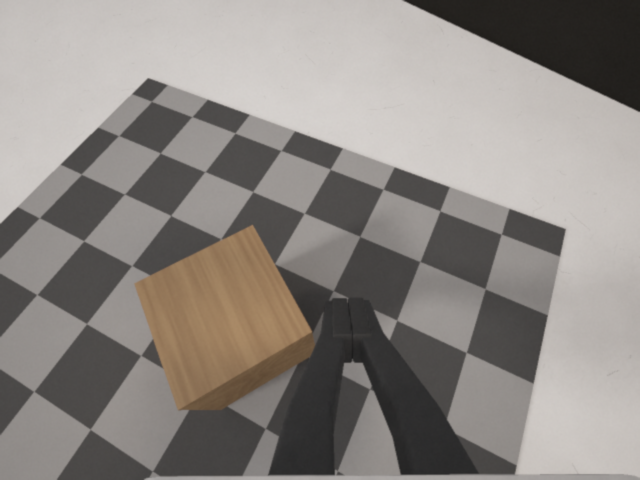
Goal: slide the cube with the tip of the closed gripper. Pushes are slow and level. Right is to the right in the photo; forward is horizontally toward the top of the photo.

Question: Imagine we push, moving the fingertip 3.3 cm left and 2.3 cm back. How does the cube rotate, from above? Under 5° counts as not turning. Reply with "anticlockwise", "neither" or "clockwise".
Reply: clockwise

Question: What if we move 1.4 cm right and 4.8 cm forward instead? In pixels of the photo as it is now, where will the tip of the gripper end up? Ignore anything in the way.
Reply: (369, 225)

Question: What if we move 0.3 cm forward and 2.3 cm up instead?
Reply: (349, 290)

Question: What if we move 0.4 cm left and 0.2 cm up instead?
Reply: (340, 308)

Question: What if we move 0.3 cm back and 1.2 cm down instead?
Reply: (346, 320)
